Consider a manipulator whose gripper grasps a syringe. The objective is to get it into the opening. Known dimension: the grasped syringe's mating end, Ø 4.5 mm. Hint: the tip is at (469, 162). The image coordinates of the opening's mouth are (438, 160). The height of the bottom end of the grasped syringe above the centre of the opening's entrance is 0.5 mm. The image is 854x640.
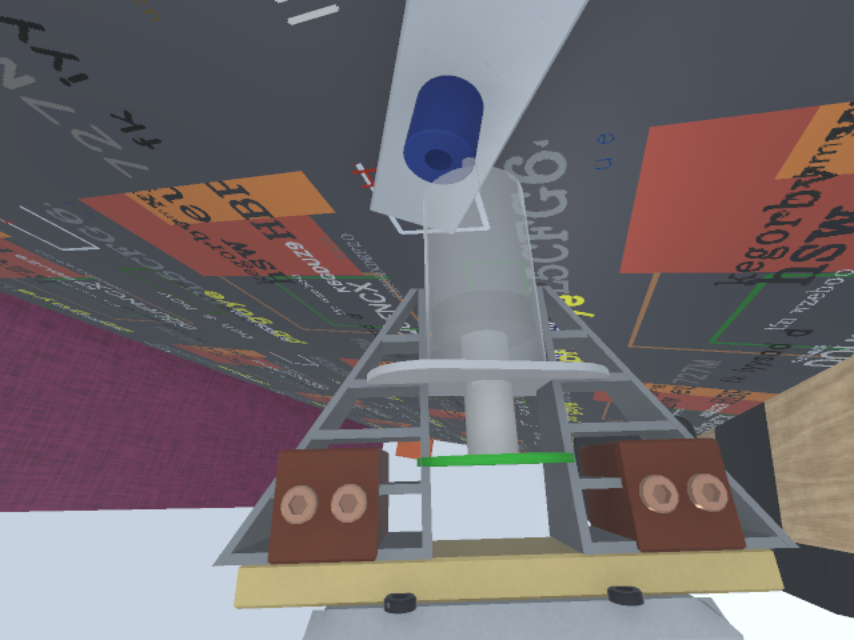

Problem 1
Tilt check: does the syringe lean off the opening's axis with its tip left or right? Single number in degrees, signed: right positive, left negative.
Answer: -12
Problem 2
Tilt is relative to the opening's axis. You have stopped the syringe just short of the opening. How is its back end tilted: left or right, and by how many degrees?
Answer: Right, 12°
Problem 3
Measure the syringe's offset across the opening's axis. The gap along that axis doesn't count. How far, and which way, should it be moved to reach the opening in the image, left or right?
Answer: 7.8 mm left
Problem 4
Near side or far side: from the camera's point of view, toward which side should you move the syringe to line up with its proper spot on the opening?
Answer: Far side
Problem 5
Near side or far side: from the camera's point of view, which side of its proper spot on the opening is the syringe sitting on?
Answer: Near side
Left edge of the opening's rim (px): (424, 157)
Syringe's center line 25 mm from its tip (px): (476, 247)
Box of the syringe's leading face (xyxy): [462, 157, 476, 167]
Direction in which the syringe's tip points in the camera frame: [-0.03, -0.93, 0.36]
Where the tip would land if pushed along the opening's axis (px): (469, 160)
